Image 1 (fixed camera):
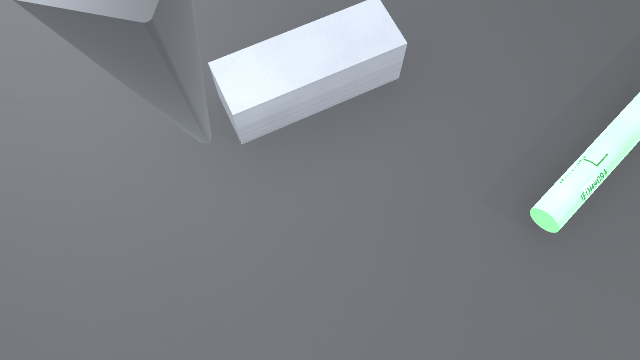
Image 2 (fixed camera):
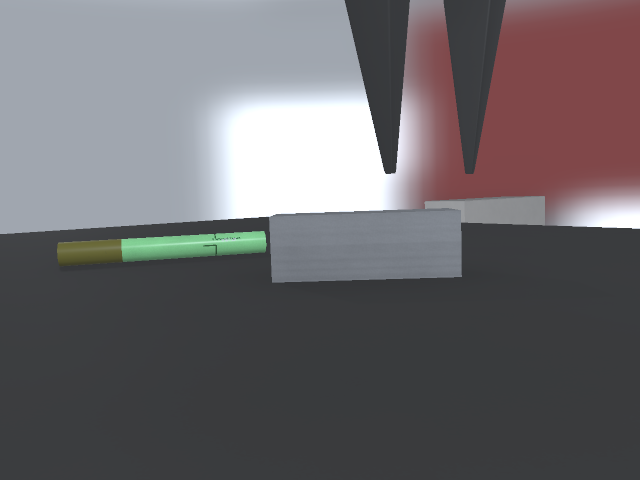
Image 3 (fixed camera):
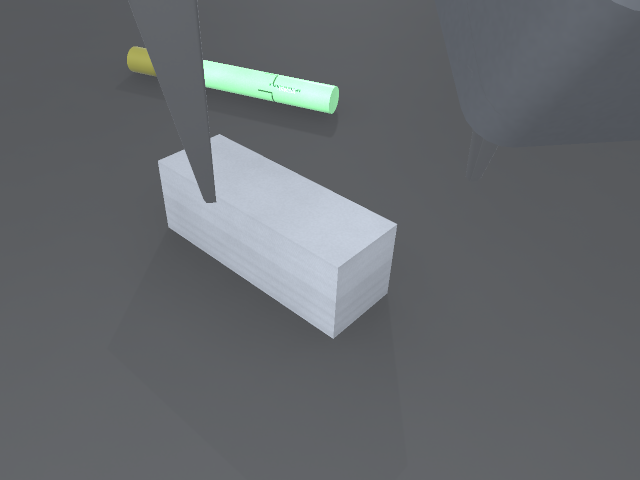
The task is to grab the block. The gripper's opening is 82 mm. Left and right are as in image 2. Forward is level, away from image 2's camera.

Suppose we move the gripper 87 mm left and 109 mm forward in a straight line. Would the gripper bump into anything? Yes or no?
No
